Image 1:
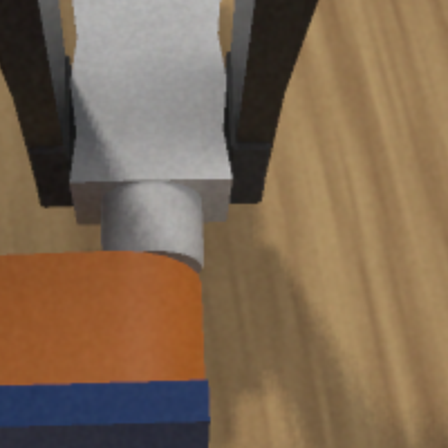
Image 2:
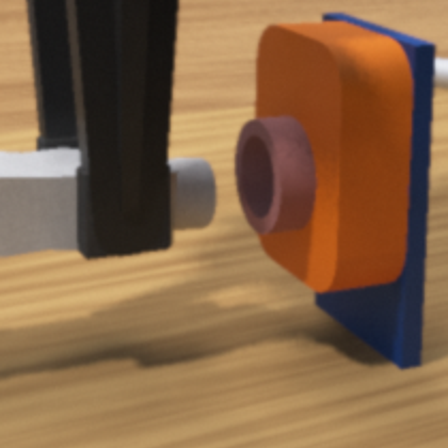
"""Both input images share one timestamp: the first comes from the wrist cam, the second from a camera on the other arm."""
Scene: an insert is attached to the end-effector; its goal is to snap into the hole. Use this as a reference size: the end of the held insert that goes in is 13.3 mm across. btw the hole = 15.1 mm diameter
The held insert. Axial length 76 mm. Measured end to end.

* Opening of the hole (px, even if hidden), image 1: (60,295)
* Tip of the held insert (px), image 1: (153,269)
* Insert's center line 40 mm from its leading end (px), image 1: (146,10)
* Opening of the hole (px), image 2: (257,176)
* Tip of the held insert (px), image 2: (203,193)
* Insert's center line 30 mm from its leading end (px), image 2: (44,199)
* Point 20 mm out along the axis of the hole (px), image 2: (151,187)
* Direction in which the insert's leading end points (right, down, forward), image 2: [0.87, -0.01, 0.49]
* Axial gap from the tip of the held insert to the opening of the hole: 5.7 mm
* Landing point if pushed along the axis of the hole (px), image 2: (232,190)
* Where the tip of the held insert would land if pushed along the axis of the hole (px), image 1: (153,310)
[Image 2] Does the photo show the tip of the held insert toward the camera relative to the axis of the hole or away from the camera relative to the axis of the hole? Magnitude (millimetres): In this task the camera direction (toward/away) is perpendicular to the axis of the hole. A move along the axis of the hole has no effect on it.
Away, 12.5 mm
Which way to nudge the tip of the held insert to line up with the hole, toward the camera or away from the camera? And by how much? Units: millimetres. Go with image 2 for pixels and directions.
Toward, 12.5 mm
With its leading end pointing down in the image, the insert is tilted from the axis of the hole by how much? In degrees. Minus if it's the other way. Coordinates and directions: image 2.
3
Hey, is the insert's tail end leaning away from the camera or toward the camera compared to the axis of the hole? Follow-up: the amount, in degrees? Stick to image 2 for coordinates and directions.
Toward, 1°
